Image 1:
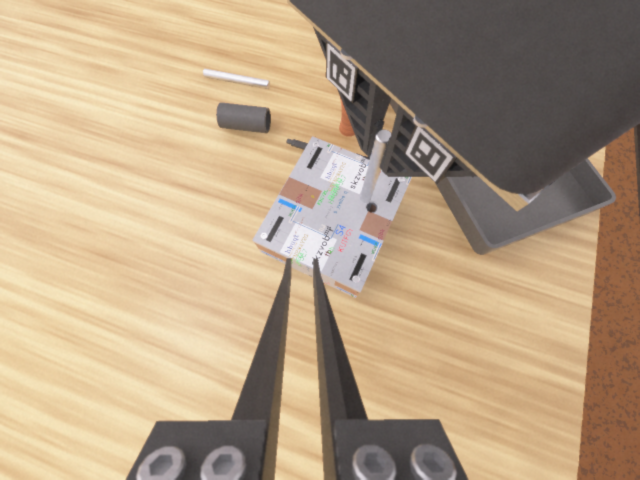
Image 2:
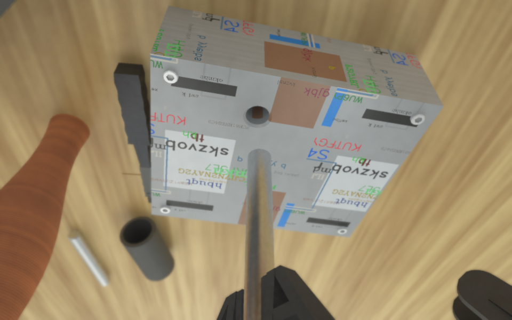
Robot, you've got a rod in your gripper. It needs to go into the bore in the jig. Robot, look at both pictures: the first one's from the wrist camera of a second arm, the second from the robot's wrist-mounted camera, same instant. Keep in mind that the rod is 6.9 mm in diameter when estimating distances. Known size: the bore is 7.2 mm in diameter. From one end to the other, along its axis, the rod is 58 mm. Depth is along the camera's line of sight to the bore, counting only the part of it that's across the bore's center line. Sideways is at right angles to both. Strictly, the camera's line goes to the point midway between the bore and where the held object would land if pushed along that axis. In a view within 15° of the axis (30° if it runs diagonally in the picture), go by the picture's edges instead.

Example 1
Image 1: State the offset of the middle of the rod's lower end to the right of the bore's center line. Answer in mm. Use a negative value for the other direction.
-5.7
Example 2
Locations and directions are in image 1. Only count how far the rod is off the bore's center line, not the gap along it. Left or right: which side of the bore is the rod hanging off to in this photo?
left
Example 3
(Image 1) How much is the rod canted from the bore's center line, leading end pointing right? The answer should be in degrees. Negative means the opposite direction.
0.0
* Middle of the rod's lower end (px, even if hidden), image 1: x=365, y=198
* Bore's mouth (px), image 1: x=372, y=206
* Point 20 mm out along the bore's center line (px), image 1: x=377, y=192
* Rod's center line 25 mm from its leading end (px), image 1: x=371, y=176
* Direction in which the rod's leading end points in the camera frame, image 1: [0.03, 0.30, 0.95]
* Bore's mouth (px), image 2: x=257, y=117
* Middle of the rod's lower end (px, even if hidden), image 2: x=259, y=156
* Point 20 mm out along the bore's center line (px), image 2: x=257, y=165
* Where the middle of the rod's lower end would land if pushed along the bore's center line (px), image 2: x=259, y=131
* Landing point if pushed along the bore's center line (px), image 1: x=362, y=205
